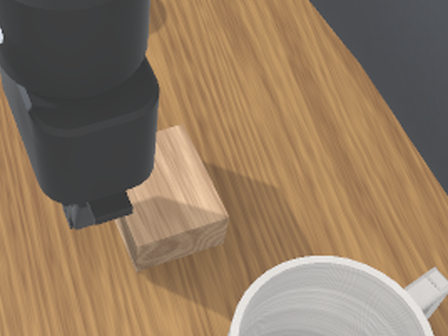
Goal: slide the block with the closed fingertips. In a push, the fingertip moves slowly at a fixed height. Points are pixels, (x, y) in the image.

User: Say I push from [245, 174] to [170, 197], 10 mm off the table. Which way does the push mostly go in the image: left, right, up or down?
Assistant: left

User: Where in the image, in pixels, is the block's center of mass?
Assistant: [160, 196]

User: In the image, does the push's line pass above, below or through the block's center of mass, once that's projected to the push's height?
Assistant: Through it

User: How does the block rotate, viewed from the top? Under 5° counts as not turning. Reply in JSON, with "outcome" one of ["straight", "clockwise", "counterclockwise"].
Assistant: {"outcome": "straight"}
